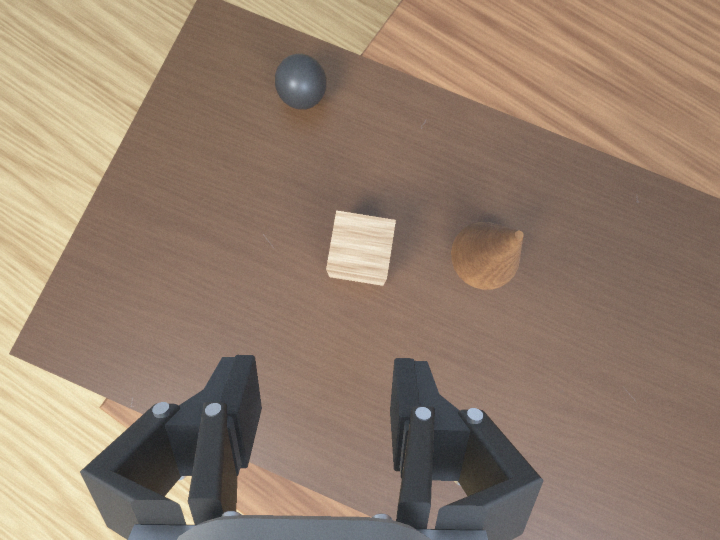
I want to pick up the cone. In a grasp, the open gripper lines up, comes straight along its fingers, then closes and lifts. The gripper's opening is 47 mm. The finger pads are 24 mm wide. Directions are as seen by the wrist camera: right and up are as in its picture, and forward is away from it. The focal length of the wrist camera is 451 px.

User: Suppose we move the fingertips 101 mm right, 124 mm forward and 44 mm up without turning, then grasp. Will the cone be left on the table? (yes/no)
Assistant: no

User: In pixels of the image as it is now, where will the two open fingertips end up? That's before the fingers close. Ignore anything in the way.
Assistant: (463, 263) and (538, 264)

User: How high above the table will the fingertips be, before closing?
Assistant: 30 mm
